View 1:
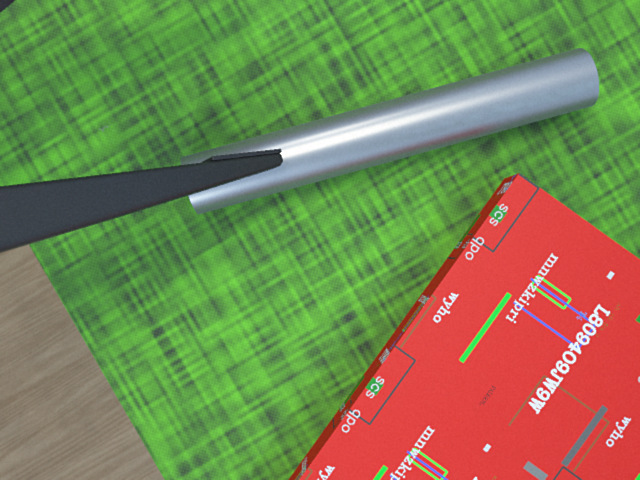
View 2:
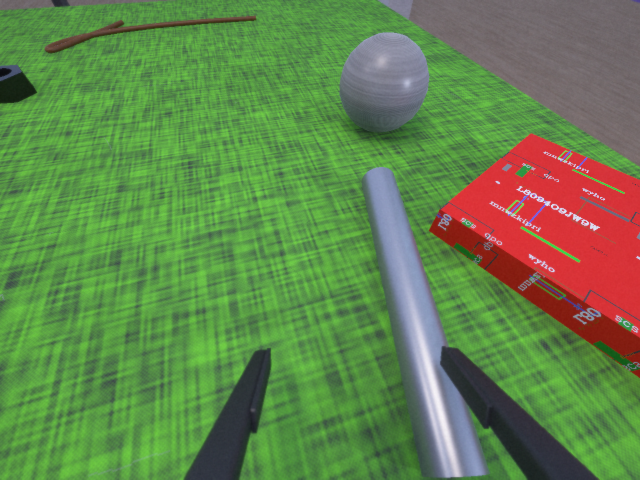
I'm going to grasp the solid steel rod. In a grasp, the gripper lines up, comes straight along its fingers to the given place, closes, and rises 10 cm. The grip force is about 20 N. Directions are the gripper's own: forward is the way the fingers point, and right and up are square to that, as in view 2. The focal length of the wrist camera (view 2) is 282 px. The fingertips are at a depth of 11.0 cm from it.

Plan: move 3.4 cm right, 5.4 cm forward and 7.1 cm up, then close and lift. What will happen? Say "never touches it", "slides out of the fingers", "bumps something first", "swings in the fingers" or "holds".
never touches it
